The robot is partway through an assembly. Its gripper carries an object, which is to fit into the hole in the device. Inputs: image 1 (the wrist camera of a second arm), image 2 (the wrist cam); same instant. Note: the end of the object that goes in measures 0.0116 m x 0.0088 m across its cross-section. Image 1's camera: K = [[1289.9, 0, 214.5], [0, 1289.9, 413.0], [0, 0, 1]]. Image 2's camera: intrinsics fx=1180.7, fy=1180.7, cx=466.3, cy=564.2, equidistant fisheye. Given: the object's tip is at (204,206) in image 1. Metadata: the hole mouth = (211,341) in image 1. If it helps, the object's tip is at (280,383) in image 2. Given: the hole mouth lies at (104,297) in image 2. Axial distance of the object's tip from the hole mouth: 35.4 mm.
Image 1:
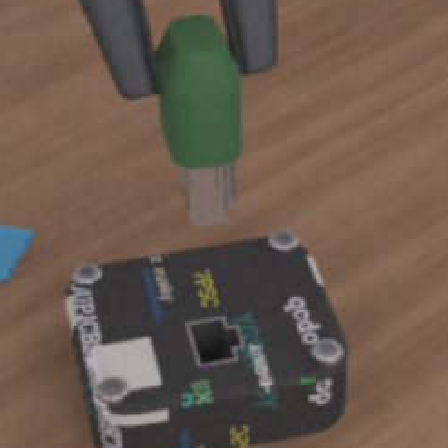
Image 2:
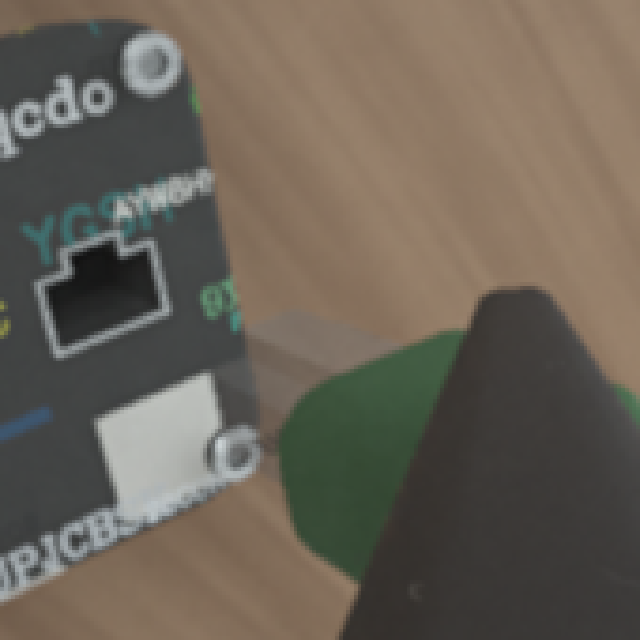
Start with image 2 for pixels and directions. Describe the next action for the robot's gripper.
It's lined up and straight, so guide it straight in.

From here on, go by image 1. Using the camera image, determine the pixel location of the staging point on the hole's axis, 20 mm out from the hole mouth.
(207,268)

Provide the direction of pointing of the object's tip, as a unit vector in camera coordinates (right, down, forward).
[0.03, 0.67, 0.74]

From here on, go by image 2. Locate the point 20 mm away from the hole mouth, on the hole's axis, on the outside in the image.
(190,340)

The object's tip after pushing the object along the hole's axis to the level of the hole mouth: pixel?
(105,297)

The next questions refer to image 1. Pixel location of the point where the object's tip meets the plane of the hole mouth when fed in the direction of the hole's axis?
(211,341)
